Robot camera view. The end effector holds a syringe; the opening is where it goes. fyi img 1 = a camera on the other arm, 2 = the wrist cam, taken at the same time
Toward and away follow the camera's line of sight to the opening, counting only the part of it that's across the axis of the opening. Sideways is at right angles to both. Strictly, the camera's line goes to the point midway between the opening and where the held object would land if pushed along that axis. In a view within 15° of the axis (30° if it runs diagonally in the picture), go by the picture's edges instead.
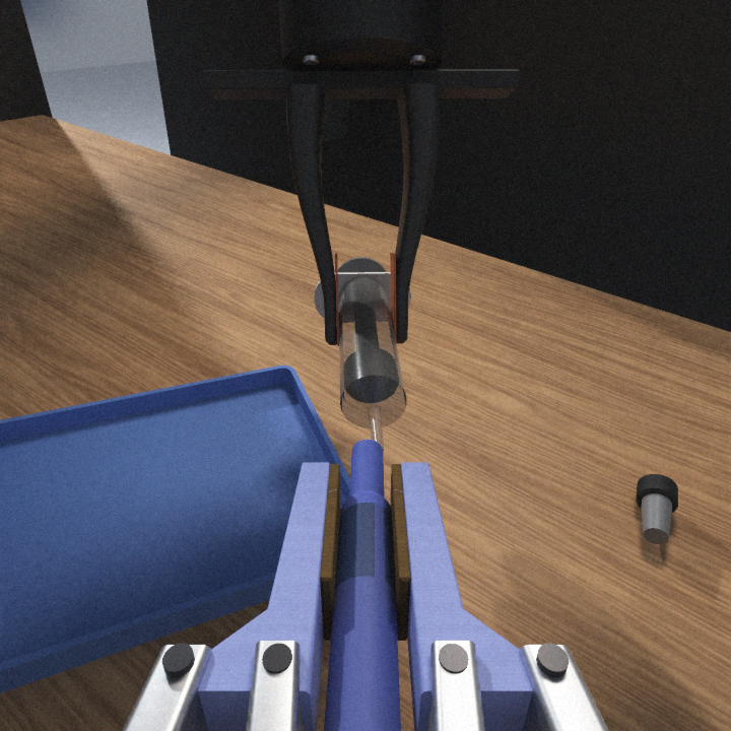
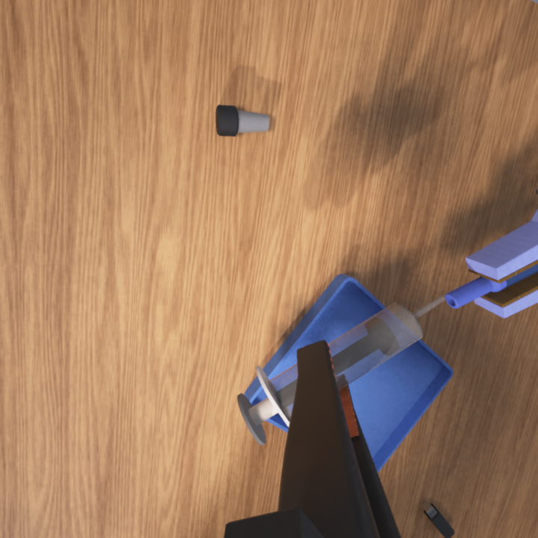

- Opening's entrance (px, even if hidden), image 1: (367, 451)
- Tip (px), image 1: (378, 449)
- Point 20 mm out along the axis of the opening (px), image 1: (368, 410)
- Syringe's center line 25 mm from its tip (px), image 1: (373, 397)
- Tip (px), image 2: (442, 297)
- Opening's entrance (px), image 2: (450, 301)
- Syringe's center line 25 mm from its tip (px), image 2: (402, 323)
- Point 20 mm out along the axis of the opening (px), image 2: (416, 318)
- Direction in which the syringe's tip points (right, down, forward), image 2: [0.86, -0.51, 0.07]
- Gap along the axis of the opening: 3 mm
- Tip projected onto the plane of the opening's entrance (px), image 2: (447, 295)
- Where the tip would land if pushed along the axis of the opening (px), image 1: (378, 456)

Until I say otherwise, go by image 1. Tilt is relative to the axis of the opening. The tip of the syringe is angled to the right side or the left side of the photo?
It is angled to the right side.

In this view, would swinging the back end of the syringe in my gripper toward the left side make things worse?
Yes

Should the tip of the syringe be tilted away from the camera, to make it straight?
No

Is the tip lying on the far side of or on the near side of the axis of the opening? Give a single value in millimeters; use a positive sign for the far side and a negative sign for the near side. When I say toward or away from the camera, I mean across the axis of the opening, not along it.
2

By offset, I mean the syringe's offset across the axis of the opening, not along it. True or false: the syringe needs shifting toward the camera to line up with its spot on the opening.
True

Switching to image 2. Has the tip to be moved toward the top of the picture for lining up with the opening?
No
